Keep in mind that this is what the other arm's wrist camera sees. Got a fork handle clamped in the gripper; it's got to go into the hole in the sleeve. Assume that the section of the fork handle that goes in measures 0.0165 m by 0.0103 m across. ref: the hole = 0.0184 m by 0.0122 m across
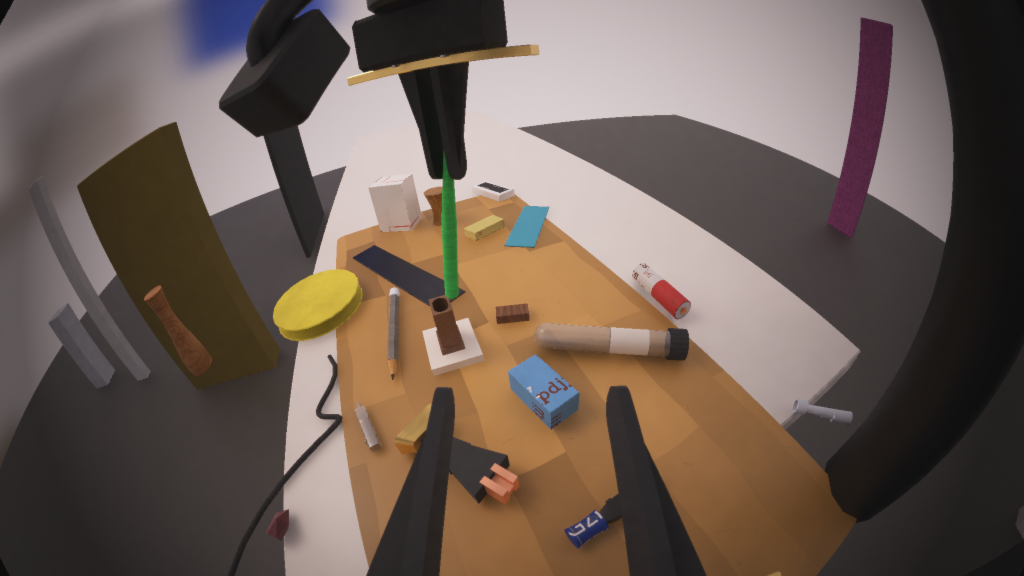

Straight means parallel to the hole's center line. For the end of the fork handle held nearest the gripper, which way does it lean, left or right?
right

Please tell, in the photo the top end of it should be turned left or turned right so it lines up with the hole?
left

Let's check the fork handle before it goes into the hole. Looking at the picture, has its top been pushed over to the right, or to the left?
Right

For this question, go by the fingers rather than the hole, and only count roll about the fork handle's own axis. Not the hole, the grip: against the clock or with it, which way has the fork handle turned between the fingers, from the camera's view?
against

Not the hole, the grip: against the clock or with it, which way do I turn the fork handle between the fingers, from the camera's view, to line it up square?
with

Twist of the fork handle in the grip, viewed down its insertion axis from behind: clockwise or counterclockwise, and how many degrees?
Counterclockwise 26°

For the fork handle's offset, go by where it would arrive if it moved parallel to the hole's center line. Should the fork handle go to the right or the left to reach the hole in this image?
The left

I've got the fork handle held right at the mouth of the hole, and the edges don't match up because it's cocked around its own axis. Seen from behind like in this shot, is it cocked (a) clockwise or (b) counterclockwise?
a

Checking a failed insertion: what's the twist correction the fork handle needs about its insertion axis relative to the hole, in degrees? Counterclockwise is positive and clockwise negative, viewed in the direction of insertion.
15°
